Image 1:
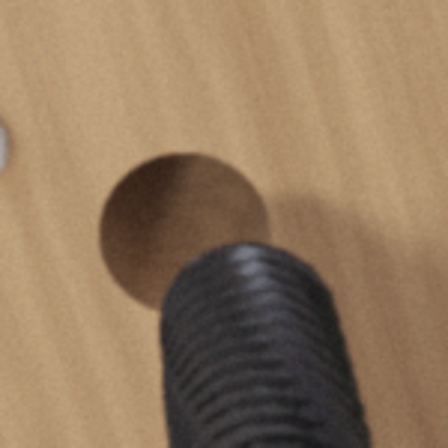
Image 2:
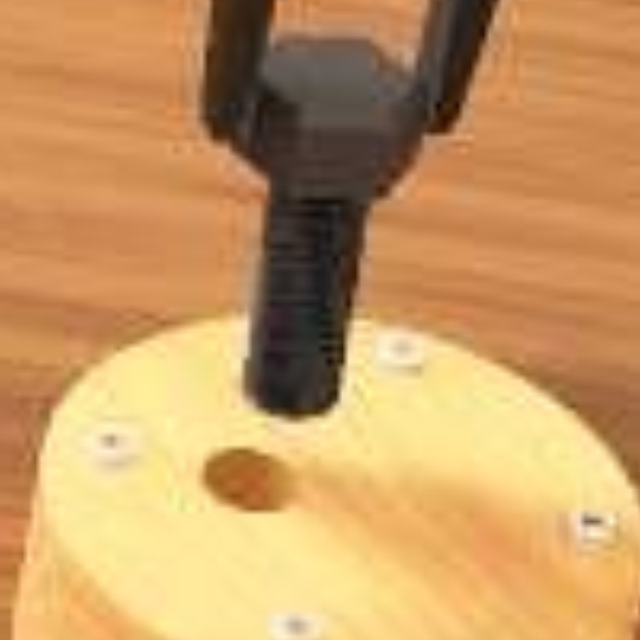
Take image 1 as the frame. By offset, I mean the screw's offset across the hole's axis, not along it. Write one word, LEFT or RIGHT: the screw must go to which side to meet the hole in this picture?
LEFT
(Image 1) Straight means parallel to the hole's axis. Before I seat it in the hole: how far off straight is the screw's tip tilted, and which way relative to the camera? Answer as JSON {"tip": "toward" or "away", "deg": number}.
{"tip": "away", "deg": 2}
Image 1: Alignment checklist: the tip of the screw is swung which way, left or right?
right
